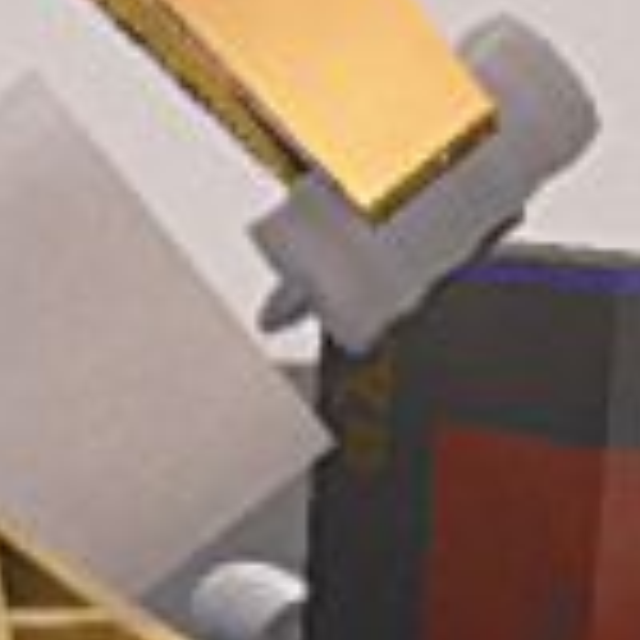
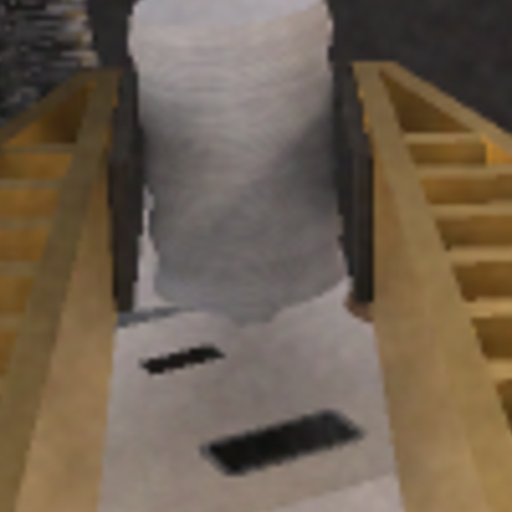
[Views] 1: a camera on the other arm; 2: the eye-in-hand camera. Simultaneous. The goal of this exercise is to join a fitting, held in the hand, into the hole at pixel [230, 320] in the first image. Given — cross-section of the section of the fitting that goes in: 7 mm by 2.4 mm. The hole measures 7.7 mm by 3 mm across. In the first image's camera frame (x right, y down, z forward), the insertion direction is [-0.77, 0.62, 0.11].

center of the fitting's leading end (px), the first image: (259, 329)
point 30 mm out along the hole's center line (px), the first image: (494, 111)
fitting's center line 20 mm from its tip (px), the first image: (431, 176)
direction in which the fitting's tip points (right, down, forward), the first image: [-0.74, 0.67, 0.04]
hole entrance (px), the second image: (181, 359)
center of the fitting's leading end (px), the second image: (253, 323)
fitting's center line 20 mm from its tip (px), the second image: (238, 134)
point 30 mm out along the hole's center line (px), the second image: (169, 56)
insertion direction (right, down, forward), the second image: [0.02, 0.97, 0.25]
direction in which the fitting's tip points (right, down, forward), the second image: [0.07, 0.94, 0.33]
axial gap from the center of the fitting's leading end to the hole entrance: 1 mm
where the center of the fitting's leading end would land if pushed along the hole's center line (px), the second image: (254, 336)
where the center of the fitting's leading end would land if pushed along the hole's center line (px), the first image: (247, 339)
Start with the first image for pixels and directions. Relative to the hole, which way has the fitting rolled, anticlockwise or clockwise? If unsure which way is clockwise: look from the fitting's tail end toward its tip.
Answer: clockwise
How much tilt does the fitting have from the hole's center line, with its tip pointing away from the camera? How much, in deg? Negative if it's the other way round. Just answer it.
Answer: -4
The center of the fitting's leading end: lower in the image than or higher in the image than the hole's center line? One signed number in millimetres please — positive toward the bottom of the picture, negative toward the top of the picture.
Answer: +2
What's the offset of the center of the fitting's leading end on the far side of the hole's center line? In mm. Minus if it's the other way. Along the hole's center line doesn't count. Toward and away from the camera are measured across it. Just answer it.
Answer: -8
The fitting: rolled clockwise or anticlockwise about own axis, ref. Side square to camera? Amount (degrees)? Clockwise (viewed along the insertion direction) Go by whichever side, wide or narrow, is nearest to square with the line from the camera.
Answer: Unclear from this view: somewhere between 22° clockwise and 15° anticlockwise. A closer look or another angle would help.
